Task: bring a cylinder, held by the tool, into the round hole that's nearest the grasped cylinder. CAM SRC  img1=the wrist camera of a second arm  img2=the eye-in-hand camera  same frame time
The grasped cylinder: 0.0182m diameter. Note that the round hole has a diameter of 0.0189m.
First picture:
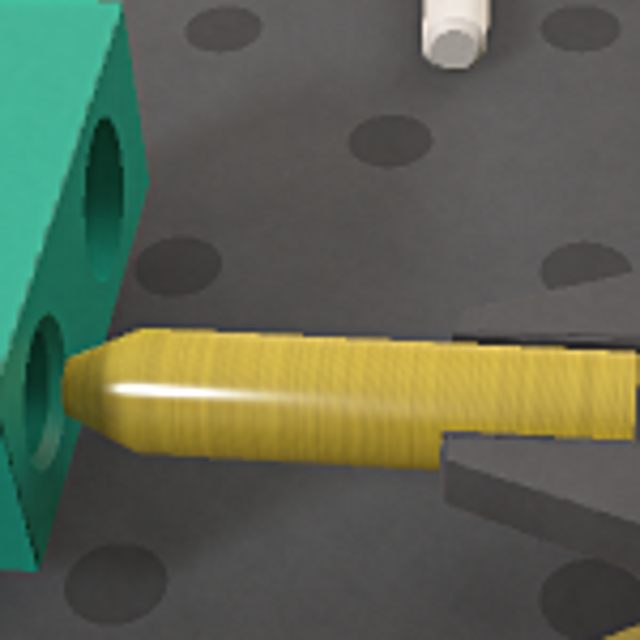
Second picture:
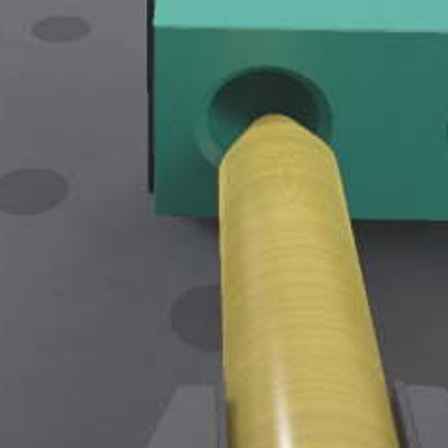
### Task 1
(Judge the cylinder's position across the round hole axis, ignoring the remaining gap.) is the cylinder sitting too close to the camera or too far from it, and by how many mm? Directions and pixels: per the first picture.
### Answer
too far from the camera, 1.0 mm

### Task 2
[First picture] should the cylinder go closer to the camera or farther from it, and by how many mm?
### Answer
closer to the camera, 1.0 mm

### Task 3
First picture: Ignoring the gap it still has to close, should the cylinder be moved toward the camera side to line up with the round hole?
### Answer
Yes

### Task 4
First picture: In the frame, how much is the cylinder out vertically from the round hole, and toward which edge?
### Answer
1.1 mm, toward the top edge

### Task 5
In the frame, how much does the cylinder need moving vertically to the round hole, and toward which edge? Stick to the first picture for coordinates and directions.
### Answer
1.1 mm, toward the bottom edge
